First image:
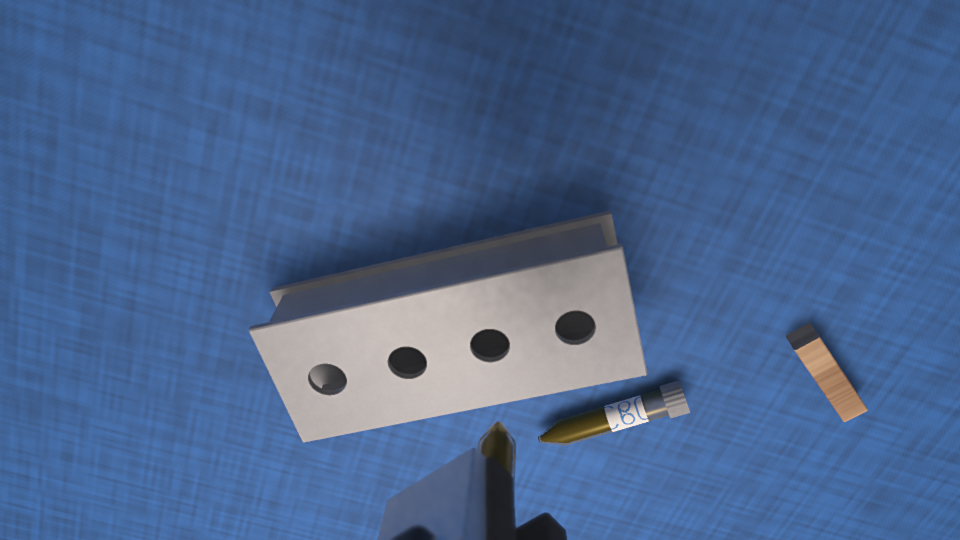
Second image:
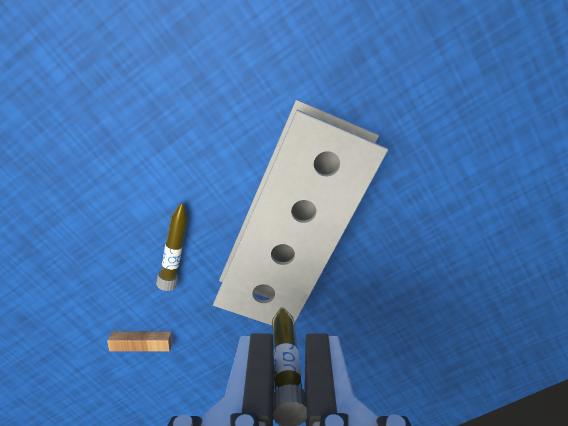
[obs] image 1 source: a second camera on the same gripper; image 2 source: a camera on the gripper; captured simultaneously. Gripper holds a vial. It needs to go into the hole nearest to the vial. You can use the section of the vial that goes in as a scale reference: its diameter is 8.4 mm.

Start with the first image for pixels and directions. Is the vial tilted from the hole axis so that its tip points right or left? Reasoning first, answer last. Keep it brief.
Tip at [498, 425]
10 mm back along its center line: [496, 453]
If it were straight, that would be at [498, 455]
The difference has a component of 1.9 px left
At about 4.58 px/mm, that's 1.9 / 4.58 = 0.4 mm
Its tail end leans asin(0.4 / 10) = 2° that way, so its tip points right
=> Right
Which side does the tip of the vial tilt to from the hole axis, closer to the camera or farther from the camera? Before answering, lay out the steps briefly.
If it were straight, the vial would be seen about 40° from end-on
It's seen about 37° from end-on
Its tail end leans 40 - 37 = 3° closer to the camera, so its tip points farther from the camera
=> Farther
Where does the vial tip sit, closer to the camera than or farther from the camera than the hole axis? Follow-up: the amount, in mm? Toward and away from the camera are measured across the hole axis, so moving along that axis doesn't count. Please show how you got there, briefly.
The first image: tip at [498, 425], hole at [489, 345]
The second image: tip at [282, 309], hole at [282, 254]
Let g be the gap along the axis, d the offset away from the first image's camera, and s the offset to the right in the first image
s ≈ 2.4 mm
In the first image it looks 18.2 mm out along the axis: 0.56 g + 0.83 d - 0.01 s = 18.2
In the second image it looks 21.1 mm out along the axis: 0.51 g - 0.51 d + 0.69 s = 21.1
Solving: g = 35.9 mm, d = -2.2 mm
=> 2.2 mm closer
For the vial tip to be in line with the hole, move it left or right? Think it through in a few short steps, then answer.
Tip at [498, 425], hole at [489, 345]
Gap along the axis ≈ 35.8 mm
Pushed straight in, it lands at [498, 339]
Its miss has a component of 8.7 px right
Scale that way ≈ 3.65 px/mm
Offset = 8.7 / 3.65 = 2.4 mm
=> Left
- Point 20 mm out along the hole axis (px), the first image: [489, 390]
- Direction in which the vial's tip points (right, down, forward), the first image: [0.06, -0.42, 0.90]
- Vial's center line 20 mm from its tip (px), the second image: [284, 345]
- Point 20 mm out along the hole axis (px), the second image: [282, 279]
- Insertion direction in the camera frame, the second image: [0.00, -0.42, 0.91]
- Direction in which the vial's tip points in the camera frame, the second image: [-0.07, -0.42, 0.90]
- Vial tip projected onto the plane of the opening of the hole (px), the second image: [283, 260]
